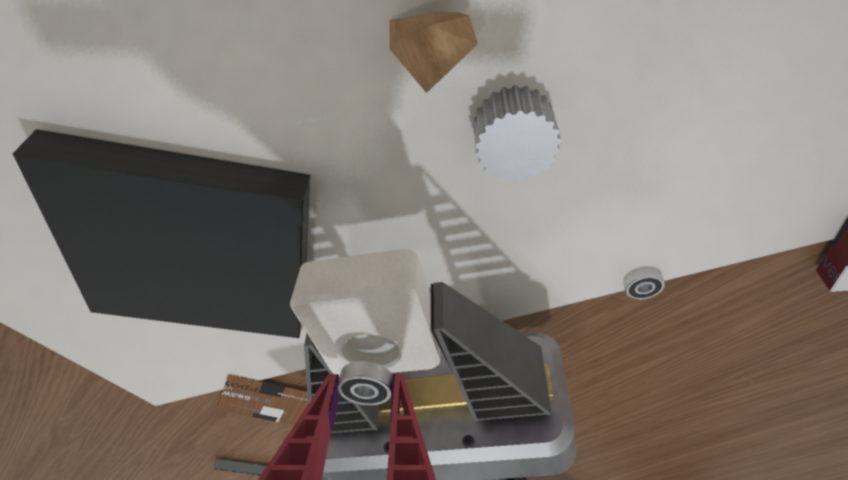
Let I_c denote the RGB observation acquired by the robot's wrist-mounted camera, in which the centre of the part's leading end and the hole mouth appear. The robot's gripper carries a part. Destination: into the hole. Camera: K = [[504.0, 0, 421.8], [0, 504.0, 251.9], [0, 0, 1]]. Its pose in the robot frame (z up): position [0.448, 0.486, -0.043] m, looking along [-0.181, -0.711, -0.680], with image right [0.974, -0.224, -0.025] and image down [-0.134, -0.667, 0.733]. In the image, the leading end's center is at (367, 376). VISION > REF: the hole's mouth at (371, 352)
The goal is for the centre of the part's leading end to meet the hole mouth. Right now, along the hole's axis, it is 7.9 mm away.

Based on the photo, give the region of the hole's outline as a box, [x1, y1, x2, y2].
[344, 336, 398, 368]
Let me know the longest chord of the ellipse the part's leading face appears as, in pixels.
54 px
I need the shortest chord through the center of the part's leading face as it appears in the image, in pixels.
29 px
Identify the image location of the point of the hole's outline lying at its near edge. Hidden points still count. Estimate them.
(373, 336)
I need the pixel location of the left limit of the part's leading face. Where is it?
(340, 372)
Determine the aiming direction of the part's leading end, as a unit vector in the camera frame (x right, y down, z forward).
[0.08, -0.69, 0.72]
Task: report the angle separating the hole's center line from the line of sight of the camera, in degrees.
56°
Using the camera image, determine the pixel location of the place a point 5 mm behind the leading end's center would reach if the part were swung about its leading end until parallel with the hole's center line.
(365, 390)
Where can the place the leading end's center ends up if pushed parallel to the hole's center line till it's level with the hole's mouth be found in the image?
(369, 355)
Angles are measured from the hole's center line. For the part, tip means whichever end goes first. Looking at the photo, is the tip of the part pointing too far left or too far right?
It's pointing too far right.
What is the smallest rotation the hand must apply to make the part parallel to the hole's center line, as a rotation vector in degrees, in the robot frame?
[1, 2, 0]
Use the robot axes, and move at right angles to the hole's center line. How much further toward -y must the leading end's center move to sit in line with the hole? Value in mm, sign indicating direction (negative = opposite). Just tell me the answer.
-1.5
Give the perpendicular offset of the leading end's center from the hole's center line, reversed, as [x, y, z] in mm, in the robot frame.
[1.1, 1.5, -0.1]
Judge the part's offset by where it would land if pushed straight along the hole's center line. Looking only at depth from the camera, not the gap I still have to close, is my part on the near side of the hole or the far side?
It's on the far side.
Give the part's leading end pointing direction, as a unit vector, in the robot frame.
[0.04, -0.06, -1.00]
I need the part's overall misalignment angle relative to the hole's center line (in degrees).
2°
